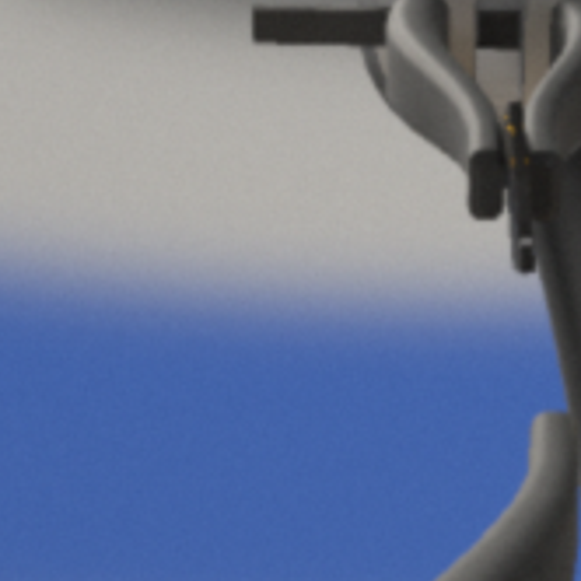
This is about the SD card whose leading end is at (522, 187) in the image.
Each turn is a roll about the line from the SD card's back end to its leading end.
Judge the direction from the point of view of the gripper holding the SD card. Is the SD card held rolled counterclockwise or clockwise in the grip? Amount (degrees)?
clockwise, 5°

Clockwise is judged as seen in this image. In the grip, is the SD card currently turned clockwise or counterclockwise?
counterclockwise

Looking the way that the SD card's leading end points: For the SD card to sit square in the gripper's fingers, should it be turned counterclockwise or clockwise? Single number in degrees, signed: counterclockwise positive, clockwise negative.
+5
